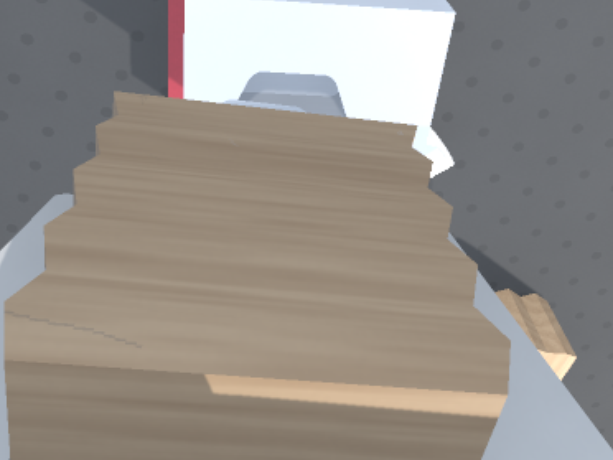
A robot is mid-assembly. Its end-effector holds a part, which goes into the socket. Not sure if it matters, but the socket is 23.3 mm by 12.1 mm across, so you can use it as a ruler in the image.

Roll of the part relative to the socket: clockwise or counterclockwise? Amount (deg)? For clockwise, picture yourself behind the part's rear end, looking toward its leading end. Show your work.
Across its leading end, its midline runs from (204, 121) to (317, 134)
Matched to the socket, that would run from (204, 124) to (317, 131)
So it's rolled about 3° clockwise
Answer: 3° clockwise
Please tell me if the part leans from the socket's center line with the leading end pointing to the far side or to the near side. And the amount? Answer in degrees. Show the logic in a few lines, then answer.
If it were straight, the part would be seen about 33° from end-on
It's seen about 30° from end-on
Its rear end leans 33 - 30 = 3° to the near side, so its leading end points to the far side
Answer: 3° to the far side
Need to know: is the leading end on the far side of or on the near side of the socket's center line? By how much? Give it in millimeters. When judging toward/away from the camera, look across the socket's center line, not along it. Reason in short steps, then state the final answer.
Leading end at (261, 128), socket at (291, 101)
Gap along the axis ≈ 16.5 mm
Pushed straight in, it lands at (260, 81)
Its miss has a component of 21.7 px to the near side
Scale that way ≈ 4.55 px/mm
Offset = 21.7 / 4.55 = 4.8 mm
Answer: 4.8 mm to the near side
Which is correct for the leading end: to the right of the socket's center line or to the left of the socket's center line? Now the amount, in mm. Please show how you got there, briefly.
Leading end at (261, 128), socket at (291, 101)
Gap along the axis ≈ 16.5 mm
Pushed straight in, it lands at (260, 81)
Its miss has a component of 29.2 px left
Scale that way ≈ 5.21 px/mm
Offset = 29.2 / 5.21 = 5.6 mm
Answer: 5.6 mm left
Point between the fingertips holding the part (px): (255, 217)
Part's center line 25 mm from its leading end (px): (258, 226)
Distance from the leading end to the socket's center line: 7.4 mm
